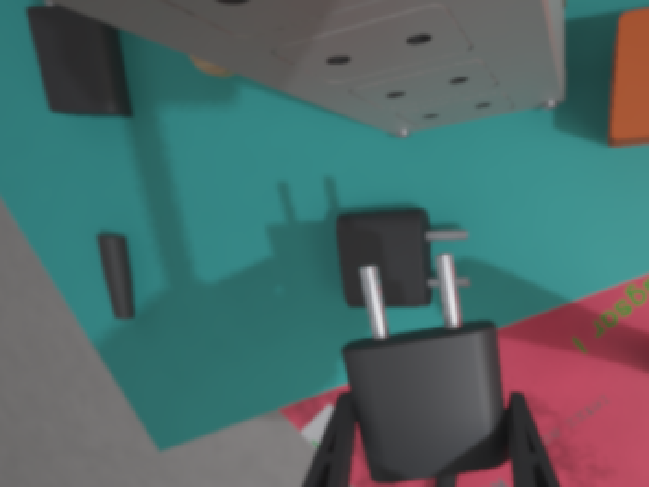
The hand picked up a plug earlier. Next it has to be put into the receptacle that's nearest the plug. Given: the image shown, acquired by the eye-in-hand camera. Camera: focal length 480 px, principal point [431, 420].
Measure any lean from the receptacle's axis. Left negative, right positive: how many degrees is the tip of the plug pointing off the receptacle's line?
-1.9°

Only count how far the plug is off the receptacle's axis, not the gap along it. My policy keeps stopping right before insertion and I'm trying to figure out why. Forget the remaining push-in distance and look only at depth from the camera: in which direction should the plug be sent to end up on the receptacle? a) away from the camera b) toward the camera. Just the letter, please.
a

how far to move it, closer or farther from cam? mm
farther, 1.8 mm

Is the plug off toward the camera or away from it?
toward

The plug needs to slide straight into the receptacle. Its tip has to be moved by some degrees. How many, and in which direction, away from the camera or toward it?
1.6 degrees, toward the camera.
